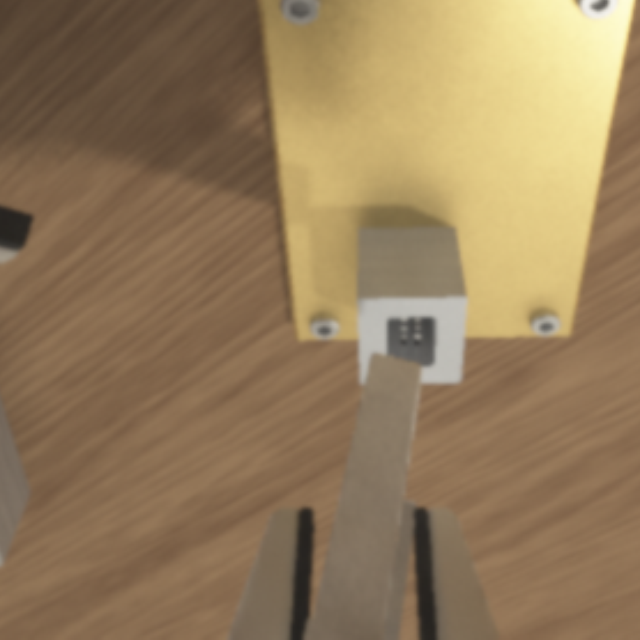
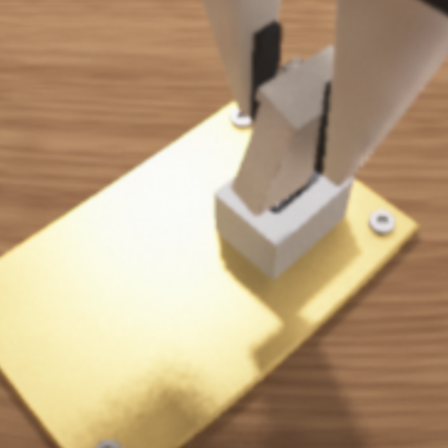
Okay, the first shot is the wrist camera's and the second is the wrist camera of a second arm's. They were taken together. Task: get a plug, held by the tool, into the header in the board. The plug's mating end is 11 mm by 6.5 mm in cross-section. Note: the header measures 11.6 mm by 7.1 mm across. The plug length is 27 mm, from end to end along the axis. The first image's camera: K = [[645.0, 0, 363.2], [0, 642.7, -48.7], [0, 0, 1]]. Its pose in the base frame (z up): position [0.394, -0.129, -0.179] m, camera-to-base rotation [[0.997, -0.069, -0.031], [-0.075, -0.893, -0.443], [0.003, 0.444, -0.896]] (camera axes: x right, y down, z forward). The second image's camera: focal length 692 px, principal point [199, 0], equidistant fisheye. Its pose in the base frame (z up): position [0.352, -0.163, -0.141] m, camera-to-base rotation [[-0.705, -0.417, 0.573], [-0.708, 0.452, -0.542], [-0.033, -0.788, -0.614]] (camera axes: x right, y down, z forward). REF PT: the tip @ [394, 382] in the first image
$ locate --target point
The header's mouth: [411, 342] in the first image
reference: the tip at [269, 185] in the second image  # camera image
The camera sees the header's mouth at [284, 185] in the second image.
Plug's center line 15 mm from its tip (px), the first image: [367, 527]
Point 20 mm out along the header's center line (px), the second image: [292, 105]
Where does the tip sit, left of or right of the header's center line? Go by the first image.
Left
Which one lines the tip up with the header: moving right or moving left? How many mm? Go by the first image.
3 mm right
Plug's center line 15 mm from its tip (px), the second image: [292, 135]
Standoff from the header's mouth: 10 mm
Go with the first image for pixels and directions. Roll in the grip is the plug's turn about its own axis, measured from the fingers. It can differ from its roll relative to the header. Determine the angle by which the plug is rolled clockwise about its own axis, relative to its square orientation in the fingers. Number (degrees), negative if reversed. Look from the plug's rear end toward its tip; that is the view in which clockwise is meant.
3
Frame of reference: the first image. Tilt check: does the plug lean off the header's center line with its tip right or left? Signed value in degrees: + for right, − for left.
13
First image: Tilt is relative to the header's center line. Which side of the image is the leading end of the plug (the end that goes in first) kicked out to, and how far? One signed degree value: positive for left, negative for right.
-13°
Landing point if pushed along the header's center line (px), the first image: [391, 309]
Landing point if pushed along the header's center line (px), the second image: [266, 220]
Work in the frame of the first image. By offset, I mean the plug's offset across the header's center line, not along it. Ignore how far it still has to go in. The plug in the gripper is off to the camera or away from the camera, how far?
To the camera, 8 mm.
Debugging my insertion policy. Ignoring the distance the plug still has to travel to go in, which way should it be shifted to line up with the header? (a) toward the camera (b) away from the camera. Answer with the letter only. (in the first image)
b
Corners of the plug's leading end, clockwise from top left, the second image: [228, 187], [281, 153], [308, 182], [255, 219]
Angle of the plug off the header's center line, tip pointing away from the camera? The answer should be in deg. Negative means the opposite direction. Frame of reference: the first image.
0
